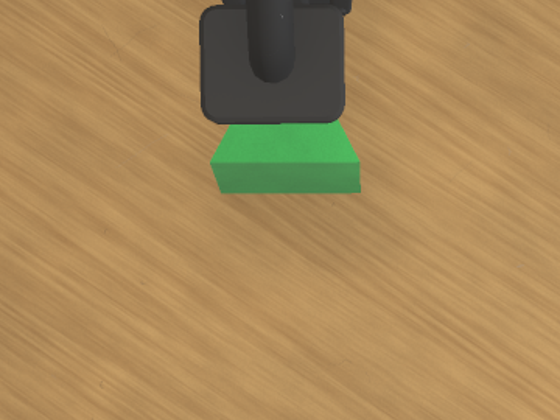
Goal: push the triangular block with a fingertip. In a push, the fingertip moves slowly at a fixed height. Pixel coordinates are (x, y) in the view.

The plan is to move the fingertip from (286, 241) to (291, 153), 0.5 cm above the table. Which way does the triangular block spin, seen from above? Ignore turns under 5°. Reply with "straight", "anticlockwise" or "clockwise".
straight
